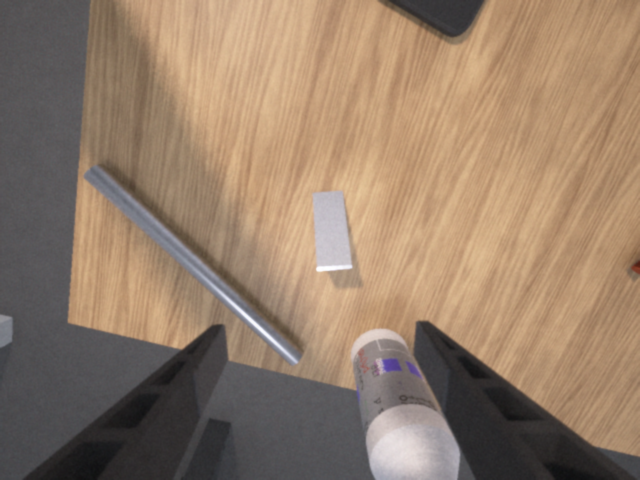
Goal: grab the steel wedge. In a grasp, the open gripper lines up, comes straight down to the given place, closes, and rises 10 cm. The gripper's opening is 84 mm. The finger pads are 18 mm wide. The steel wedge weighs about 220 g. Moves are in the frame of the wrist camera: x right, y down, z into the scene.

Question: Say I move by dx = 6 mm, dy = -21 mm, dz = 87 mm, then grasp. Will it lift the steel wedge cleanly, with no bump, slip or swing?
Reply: No.
